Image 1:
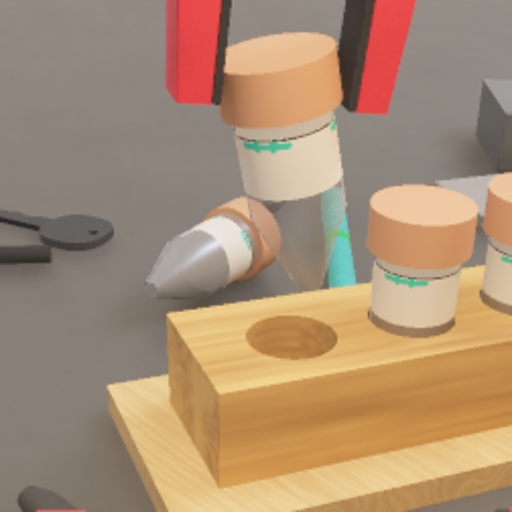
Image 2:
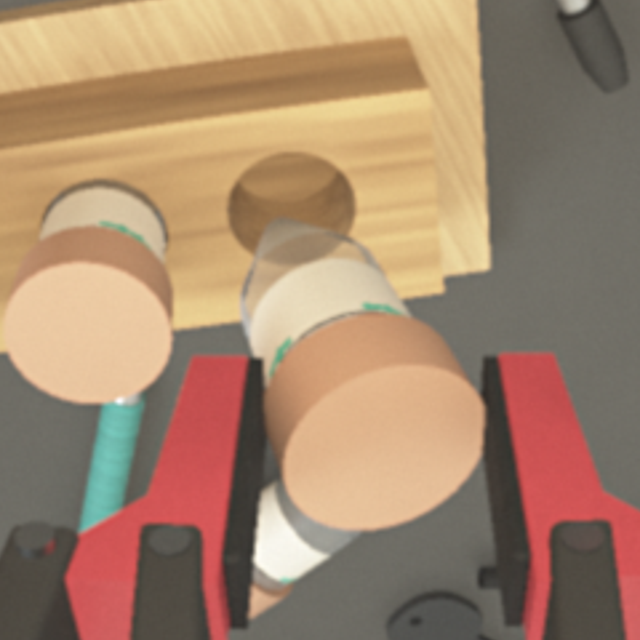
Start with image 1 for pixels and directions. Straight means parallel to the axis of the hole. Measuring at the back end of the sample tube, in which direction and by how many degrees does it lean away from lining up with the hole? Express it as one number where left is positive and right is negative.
+11°
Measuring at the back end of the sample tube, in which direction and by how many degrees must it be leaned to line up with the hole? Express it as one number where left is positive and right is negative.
-11°
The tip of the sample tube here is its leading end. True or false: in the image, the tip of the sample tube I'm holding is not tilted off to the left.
True
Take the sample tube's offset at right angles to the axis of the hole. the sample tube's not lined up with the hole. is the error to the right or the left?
to the right
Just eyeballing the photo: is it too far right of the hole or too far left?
It's too far right.
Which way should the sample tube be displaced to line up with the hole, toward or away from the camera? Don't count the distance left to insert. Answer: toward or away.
away
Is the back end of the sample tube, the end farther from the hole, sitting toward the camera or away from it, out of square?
Toward the camera
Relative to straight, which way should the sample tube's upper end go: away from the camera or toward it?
Its upper end should go away from the camera.
